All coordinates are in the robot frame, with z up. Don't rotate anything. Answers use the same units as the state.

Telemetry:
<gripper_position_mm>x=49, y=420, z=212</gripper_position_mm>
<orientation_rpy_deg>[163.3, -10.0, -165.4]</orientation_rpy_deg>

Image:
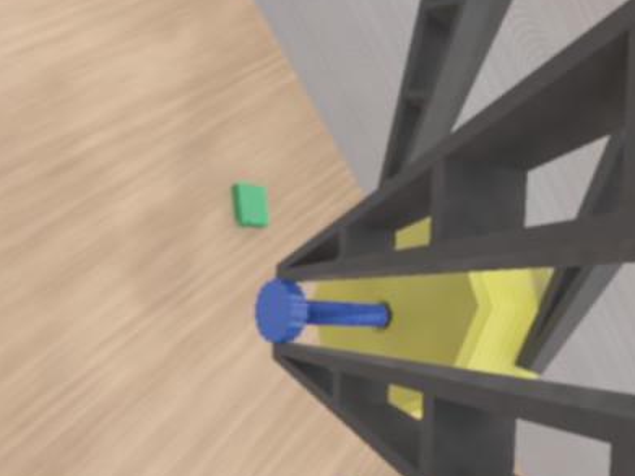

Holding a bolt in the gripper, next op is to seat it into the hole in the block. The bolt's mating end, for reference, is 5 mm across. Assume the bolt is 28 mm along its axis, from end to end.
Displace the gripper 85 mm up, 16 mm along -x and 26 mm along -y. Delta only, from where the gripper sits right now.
x=-16, y=-26, z=85
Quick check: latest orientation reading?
[163.3, -10.0, -165.4]
